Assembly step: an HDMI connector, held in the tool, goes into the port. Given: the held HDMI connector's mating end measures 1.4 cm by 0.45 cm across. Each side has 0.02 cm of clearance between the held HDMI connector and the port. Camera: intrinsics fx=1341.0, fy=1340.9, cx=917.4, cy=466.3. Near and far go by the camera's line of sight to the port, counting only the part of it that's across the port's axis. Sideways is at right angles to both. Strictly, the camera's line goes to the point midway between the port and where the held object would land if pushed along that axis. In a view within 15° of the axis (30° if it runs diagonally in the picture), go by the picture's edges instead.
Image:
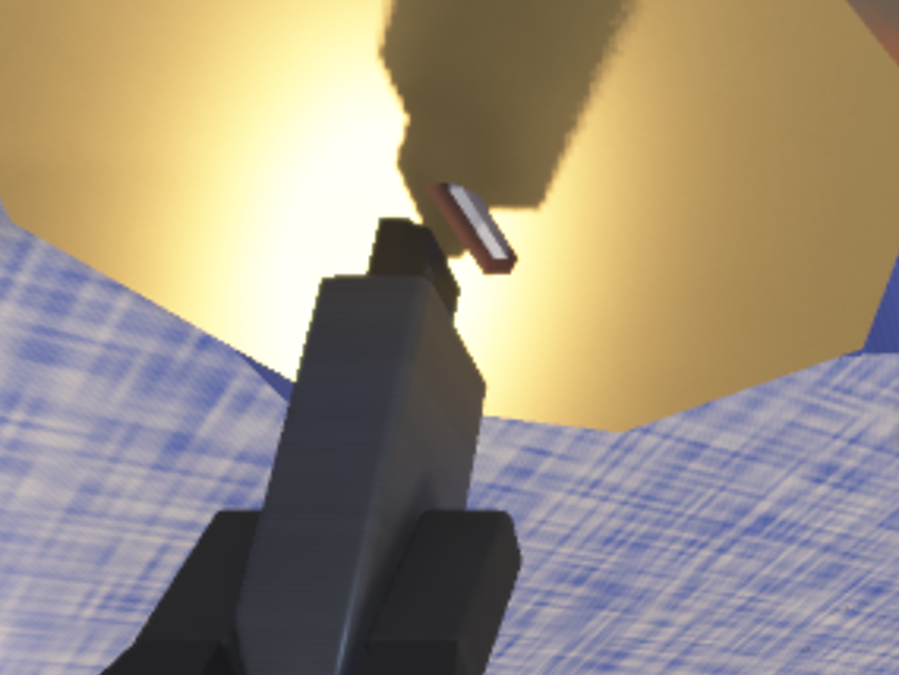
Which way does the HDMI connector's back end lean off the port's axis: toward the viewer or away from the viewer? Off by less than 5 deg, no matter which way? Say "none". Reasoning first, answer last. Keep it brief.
Tip at (425, 258)
30 mm back along its center line: (369, 521)
If it were straight, that would be at (363, 515)
The difference has a component of 5.4 px away from the viewer
At about 4.73 px/mm, that's 5.4 / 4.73 = 1.1 mm
Its back end leans asin(1.1 / 30) = 2° that way, so its tip points toward the viewer
Answer: none
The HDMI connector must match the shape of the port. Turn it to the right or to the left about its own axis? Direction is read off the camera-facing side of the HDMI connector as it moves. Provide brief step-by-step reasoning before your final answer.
Across its tip, its midline runs from (403, 258) to (447, 258)
Matched to the port, that would run from (404, 260) to (446, 256)
So it's rolled about 8° to the right
Answer: left
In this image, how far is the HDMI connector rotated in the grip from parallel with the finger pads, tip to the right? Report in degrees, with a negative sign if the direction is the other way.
0
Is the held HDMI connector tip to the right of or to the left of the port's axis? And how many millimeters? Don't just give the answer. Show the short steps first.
Tip at (425, 258), port at (477, 230)
Gap along the axis ≈ 2.8 mm
Pushed straight in, it lands at (430, 237)
Its miss has a component of 44.5 px to the left
Scale that way ≈ 10.32 px/mm
Offset = 44.5 / 10.32 = 4.3 mm
Answer: 4.3 mm left
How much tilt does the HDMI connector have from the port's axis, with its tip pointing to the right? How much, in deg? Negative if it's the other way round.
-1
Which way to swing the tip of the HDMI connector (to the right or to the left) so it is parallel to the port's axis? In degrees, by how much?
1 deg right
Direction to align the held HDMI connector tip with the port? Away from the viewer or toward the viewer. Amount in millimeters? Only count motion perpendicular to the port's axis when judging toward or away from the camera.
3.1 mm toward
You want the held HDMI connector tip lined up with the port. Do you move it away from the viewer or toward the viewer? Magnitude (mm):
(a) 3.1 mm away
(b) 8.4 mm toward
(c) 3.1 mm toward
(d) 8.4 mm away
c
